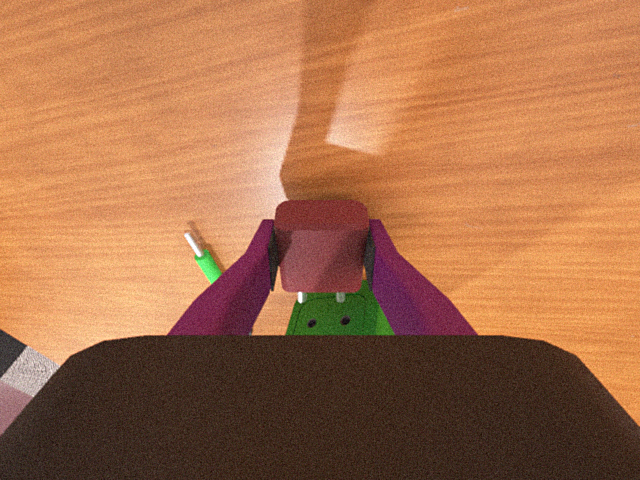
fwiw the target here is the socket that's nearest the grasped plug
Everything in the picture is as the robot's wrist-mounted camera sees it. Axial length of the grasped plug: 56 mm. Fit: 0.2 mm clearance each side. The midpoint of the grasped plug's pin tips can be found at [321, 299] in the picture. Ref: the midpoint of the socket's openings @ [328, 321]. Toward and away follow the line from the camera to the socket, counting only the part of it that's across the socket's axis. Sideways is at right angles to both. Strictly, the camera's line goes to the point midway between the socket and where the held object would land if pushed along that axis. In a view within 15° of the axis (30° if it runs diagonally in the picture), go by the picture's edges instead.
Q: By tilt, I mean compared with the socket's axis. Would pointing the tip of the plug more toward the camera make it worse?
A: No
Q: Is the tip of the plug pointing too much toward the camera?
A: No
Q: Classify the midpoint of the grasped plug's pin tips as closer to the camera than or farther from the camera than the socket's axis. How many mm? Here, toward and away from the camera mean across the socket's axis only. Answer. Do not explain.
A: farther, 4.7 mm
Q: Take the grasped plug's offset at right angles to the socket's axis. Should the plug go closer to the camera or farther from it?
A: Closer
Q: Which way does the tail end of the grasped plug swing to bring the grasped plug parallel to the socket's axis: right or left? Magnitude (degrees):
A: left, 21°
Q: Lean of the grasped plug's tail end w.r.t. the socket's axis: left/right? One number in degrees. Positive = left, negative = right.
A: -21
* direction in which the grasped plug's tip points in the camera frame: [0.00, 0.72, 0.69]
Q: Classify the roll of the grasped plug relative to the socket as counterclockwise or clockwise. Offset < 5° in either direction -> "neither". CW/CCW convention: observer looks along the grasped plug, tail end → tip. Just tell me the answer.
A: counterclockwise
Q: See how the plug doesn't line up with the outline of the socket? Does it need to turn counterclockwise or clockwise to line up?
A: clockwise
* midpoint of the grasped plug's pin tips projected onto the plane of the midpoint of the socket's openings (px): [330, 311]
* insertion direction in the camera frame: [0.44, 0.68, 0.59]
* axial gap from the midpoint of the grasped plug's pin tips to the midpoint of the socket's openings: 10.5 mm
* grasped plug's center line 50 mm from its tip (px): [321, 223]
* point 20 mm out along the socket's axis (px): [309, 298]
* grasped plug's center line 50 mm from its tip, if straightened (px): [267, 229]
